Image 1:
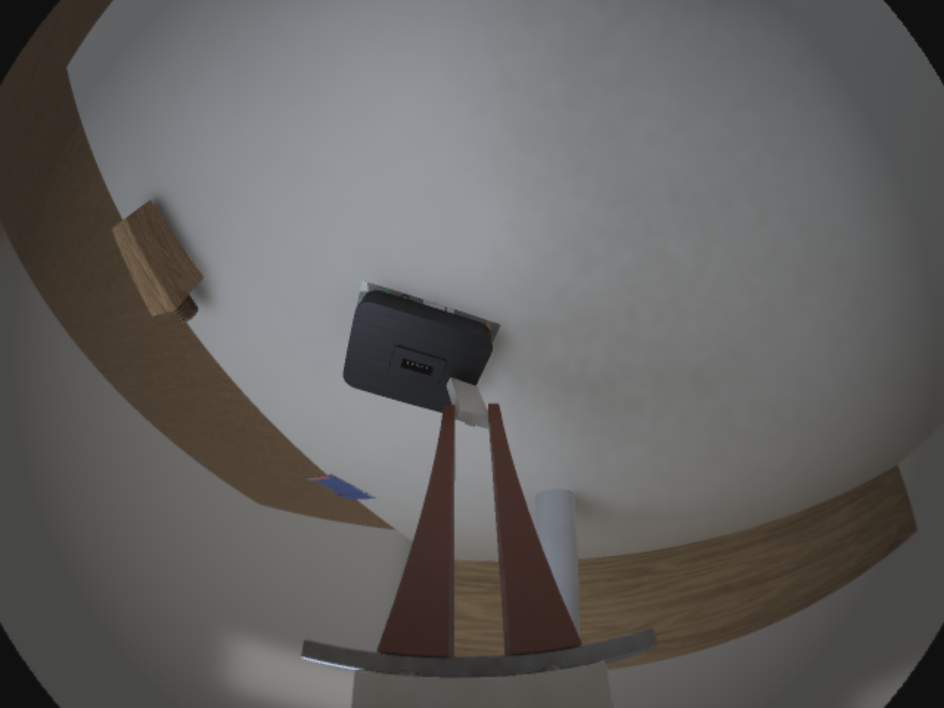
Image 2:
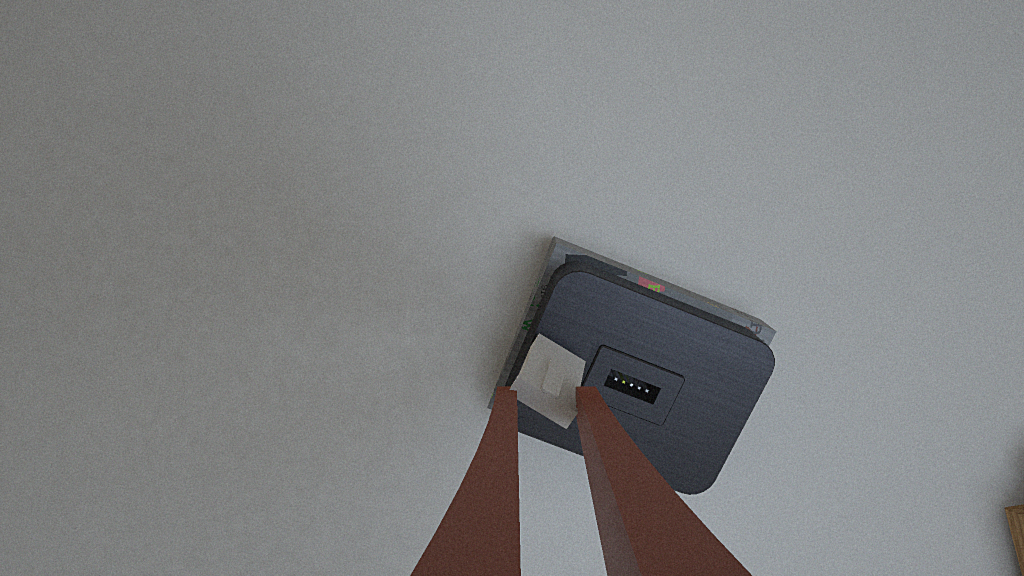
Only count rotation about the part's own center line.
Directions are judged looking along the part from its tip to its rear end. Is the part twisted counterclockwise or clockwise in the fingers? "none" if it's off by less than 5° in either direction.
Counterclockwise
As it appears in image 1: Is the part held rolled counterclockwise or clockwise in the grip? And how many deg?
Clockwise, 29°
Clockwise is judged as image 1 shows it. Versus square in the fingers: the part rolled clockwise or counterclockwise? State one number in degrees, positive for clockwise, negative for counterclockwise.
29
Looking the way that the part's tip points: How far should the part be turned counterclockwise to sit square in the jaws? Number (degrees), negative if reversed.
29
